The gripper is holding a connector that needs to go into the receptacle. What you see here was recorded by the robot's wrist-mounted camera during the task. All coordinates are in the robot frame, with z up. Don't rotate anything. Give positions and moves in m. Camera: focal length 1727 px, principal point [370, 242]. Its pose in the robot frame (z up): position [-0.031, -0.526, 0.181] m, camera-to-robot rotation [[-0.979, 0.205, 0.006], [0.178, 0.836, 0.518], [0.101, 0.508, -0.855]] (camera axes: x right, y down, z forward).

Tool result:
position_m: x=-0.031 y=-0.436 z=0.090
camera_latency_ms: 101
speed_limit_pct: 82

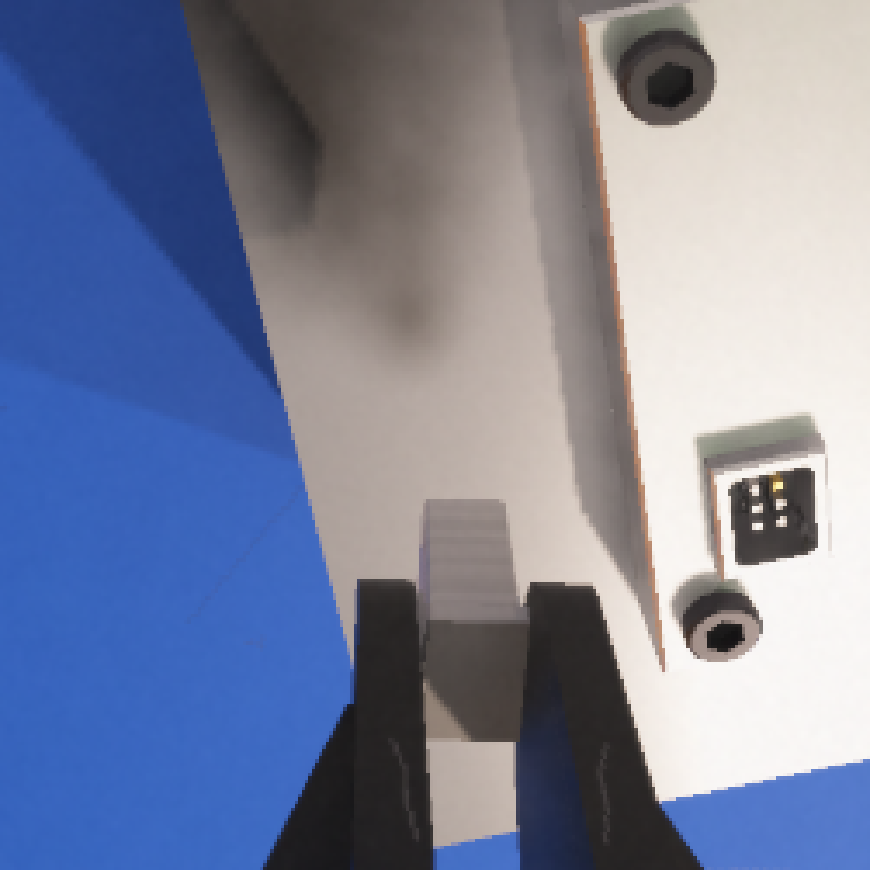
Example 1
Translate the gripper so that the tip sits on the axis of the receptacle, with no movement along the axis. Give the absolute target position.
x=-0.057 y=-0.428 z=0.090
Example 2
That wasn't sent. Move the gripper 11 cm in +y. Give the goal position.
x=-0.031 y=-0.326 z=0.090
